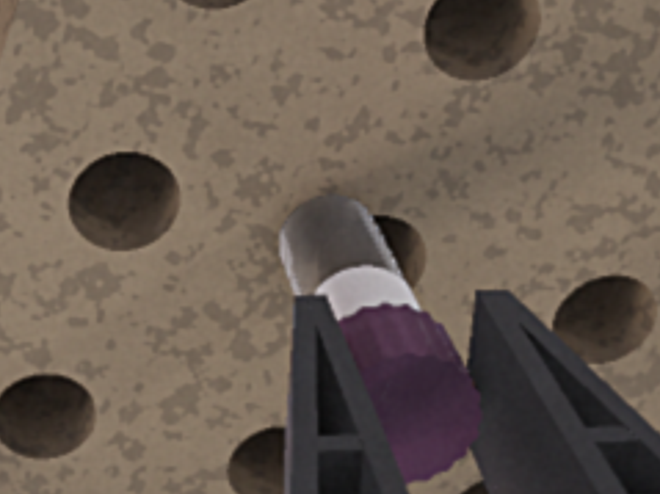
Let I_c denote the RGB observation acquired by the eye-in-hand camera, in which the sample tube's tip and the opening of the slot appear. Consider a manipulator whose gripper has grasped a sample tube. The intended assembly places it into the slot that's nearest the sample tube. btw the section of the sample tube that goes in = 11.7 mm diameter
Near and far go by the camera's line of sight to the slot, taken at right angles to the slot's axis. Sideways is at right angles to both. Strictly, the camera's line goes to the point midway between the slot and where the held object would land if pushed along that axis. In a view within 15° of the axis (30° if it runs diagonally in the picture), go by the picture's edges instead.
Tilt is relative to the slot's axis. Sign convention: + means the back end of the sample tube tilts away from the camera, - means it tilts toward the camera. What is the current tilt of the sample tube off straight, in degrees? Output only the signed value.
-6
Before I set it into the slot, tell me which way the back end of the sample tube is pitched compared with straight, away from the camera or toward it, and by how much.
Toward the camera by 6°
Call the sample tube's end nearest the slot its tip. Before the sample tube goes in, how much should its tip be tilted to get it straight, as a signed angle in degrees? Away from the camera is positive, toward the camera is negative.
-6°
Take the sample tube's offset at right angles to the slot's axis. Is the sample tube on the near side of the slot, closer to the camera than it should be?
Yes
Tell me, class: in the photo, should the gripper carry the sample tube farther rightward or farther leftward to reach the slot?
It should carry it farther rightward.
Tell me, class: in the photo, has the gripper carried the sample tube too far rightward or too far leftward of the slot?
It has carried it too far leftward.
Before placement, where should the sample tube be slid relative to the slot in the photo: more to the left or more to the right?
It should be slid more to the right.
